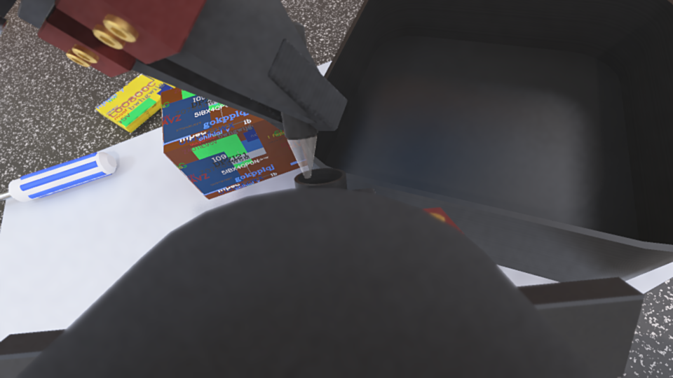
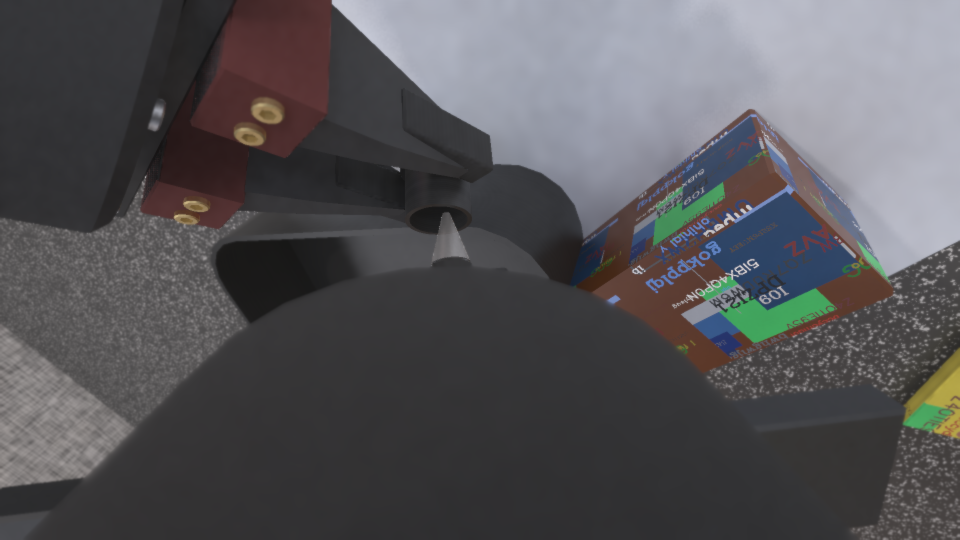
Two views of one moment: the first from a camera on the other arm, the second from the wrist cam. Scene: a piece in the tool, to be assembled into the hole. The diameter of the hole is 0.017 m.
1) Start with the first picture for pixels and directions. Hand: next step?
Swing the piece's back end 3 degrees toward the viewer, pivoting on its tip. Shift the piece 5 mm to the right. Then slide it straight in.
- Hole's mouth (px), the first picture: [320, 176]
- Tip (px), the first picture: [307, 177]
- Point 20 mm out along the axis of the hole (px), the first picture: [314, 122]
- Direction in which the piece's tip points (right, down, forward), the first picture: [0.11, 0.95, 0.31]
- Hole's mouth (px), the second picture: [438, 220]
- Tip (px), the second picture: [446, 214]
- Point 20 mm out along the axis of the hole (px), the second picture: [440, 285]
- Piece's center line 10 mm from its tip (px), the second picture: [449, 246]
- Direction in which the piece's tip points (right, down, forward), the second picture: [-0.11, -0.93, 0.34]
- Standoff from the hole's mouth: 0 mm
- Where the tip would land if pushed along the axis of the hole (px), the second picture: [446, 213]
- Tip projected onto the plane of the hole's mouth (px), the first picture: [307, 178]
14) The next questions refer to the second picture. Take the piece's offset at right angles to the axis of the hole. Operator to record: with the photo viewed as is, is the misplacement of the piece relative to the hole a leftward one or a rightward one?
Rightward
